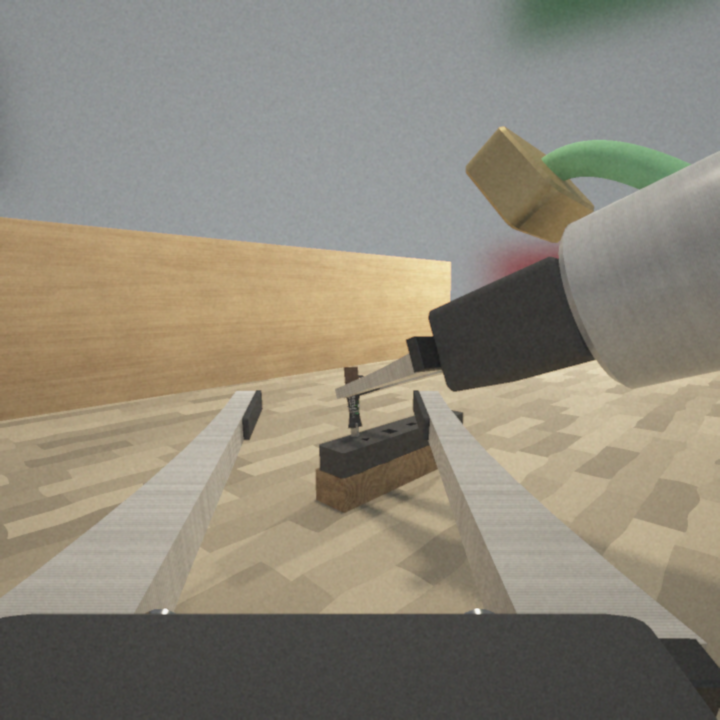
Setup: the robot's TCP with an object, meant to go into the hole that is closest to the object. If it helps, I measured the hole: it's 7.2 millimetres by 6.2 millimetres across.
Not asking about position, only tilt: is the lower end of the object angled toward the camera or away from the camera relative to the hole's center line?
Toward
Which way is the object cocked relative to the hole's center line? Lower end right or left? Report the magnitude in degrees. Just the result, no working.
Right, 4°
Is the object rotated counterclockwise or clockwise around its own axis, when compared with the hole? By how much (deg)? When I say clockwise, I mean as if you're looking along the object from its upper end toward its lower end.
Can't tell exactly from this view: somewhere between 37° clockwise and 15° counterclockwise. I'd look again from closer, or from another side.
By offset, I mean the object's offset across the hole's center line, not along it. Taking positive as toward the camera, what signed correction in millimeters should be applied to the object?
+4 mm
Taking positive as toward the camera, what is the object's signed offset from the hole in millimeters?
-4 mm
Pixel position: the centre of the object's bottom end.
(356, 436)
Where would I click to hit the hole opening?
(365, 439)
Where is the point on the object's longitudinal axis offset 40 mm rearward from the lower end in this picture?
(351, 374)
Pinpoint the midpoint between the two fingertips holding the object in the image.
(349, 392)
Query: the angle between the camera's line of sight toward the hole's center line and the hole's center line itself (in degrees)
73°
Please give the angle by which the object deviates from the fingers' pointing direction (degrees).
78°
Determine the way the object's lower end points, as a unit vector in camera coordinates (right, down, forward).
[0.07, 1.00, -0.04]
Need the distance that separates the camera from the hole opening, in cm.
28.8 cm
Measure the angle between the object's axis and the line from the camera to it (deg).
82°
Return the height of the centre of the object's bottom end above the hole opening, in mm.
0 mm
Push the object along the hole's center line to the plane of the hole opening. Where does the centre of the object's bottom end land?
(356, 437)
